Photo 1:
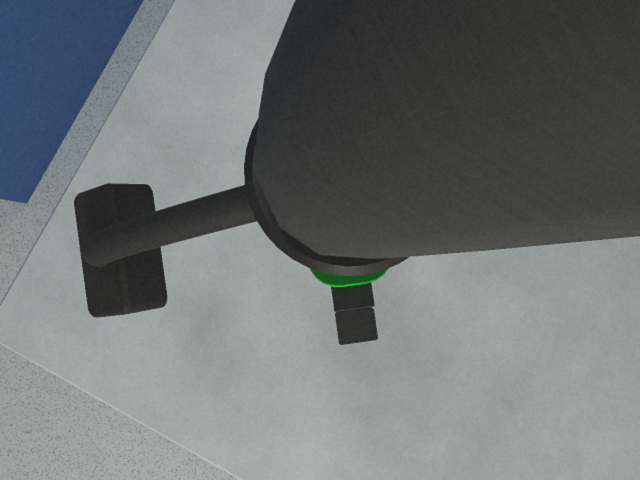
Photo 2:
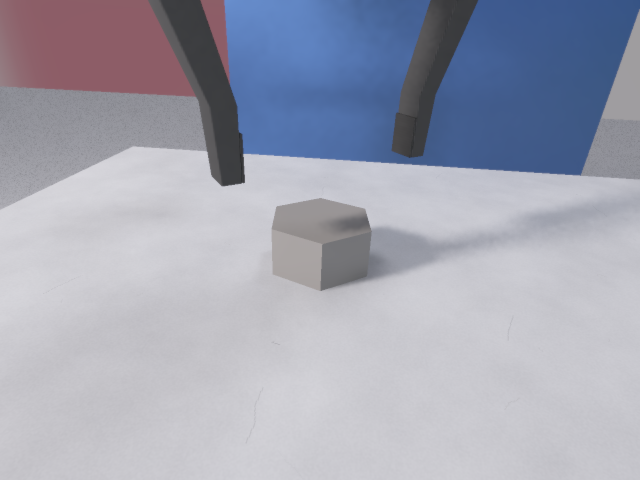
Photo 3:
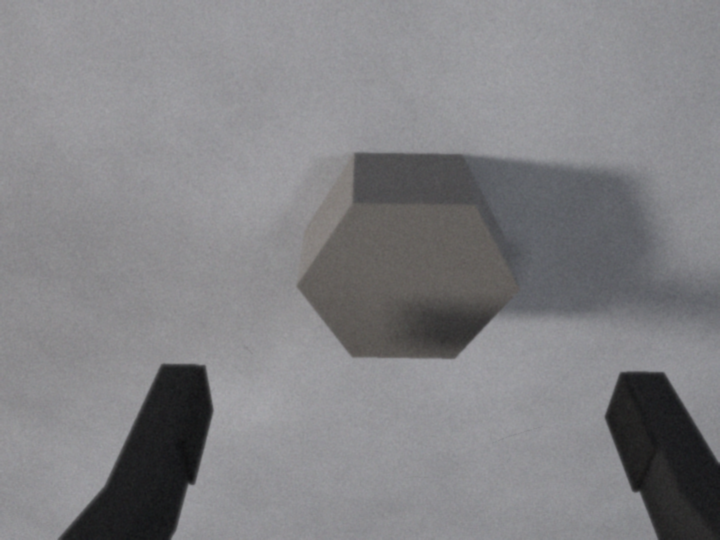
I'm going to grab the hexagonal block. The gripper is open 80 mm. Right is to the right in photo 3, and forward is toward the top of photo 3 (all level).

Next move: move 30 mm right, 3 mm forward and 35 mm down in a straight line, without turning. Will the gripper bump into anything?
Yes.
